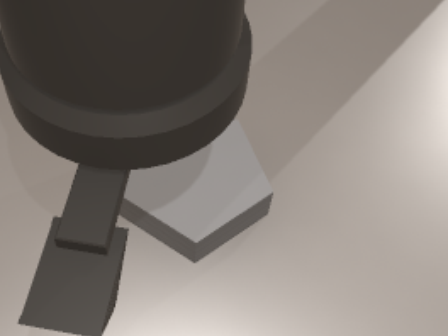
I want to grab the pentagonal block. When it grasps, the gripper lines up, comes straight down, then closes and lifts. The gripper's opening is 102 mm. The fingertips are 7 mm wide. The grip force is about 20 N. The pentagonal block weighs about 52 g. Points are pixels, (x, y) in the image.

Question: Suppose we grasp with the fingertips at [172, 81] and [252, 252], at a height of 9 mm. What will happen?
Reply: It's held firmly, and lifts cleanly.
